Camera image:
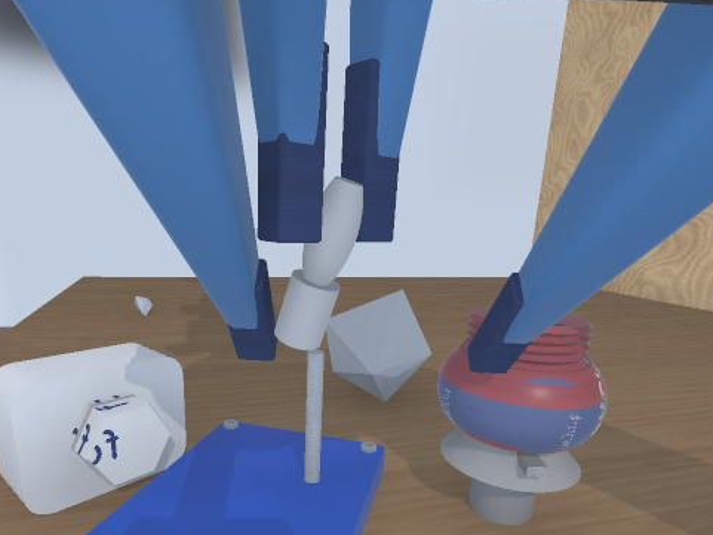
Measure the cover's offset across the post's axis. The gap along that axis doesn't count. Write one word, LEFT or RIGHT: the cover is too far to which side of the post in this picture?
LEFT
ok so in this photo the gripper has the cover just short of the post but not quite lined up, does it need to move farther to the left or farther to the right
farther to the right
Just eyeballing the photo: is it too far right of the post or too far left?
It's too far left.
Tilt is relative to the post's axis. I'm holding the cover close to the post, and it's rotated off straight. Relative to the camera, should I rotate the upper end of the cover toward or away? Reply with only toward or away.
away
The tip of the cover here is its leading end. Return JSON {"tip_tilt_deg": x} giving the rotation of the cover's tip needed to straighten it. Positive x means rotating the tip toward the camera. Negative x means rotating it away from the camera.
{"tip_tilt_deg": 11}
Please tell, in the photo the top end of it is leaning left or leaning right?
right
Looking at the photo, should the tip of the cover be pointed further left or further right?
It should be pointed further right.
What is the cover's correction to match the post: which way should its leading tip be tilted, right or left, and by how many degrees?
Right, 16 degrees
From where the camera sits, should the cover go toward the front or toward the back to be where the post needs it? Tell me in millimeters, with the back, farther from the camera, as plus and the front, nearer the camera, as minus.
+36.0 mm
